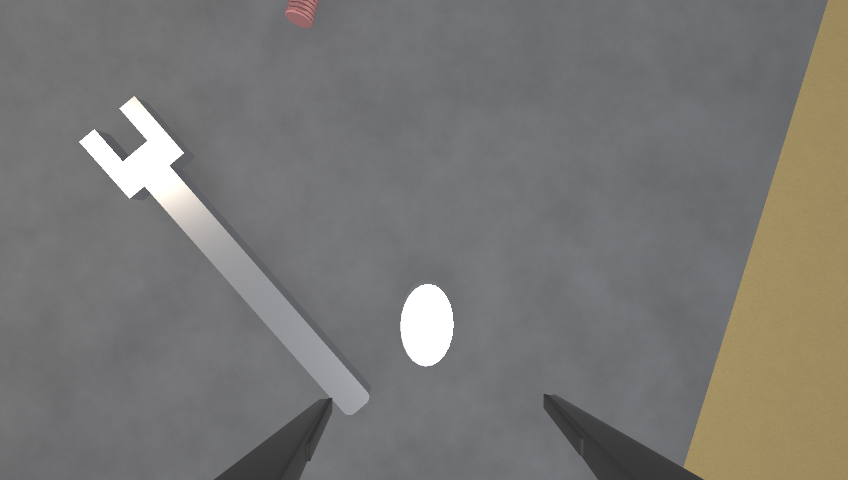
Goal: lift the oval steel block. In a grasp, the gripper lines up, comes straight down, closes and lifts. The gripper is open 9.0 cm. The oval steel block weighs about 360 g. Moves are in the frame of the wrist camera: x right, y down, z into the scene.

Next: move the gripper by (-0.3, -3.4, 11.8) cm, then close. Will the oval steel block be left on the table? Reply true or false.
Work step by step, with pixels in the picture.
Open fingertips: (368, 287) and (488, 286)
Their height above the table: 1.4 cm
Way in: clear.
The fingers overlap it by 1.2 cm from their tips.
They meet a corner or a slope.
That's too steep for friction to hold.
Answer: true

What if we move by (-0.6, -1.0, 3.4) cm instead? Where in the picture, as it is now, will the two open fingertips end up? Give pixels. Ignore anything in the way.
(337, 355) and (509, 353)

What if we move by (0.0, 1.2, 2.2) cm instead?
(344, 408) and (528, 405)
